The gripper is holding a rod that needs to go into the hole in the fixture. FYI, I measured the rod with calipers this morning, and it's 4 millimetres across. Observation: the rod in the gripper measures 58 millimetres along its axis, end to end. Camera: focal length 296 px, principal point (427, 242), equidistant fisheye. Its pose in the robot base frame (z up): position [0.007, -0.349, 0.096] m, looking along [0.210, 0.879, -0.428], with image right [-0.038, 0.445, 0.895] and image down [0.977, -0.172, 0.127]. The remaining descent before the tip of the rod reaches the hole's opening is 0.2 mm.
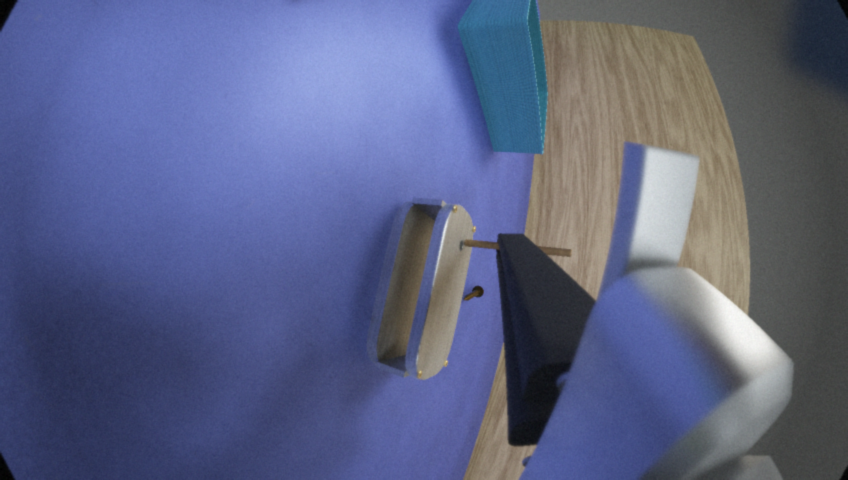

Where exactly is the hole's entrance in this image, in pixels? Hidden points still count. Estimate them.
(461, 245)
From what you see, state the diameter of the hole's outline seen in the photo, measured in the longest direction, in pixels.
11 px
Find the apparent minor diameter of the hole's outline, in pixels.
3 px
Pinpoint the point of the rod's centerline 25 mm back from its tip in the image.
(509, 247)
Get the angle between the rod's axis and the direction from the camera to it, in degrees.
71°
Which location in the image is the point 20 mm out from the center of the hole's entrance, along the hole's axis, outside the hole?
(497, 250)
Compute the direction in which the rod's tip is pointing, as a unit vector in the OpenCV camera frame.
[-0.90, -0.09, 0.43]
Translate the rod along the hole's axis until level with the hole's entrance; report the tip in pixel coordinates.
(464, 242)
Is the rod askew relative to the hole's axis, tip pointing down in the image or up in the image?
down
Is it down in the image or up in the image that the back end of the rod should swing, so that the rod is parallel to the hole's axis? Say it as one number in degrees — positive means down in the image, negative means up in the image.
2
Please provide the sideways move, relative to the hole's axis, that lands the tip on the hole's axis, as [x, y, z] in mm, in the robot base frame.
[0.7, -5.2, 0.0]
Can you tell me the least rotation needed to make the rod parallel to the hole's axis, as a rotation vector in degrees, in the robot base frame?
[0, 2, 0]
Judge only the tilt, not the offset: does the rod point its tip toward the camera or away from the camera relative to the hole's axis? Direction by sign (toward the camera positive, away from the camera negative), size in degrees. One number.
0
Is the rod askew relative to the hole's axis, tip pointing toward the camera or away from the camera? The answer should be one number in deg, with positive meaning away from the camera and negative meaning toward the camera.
0
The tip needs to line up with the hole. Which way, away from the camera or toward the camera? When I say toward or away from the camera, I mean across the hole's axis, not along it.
toward
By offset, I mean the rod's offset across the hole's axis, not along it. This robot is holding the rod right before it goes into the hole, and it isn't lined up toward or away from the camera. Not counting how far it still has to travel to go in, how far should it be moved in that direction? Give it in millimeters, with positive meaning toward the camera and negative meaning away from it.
+4.9 mm
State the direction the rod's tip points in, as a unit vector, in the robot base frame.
[0.04, 0.00, -1.00]
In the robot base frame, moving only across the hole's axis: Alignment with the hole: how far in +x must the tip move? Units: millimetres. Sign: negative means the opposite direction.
0.7
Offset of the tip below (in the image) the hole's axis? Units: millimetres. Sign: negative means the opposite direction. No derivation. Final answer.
-1.9
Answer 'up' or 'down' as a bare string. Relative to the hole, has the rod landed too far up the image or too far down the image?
up
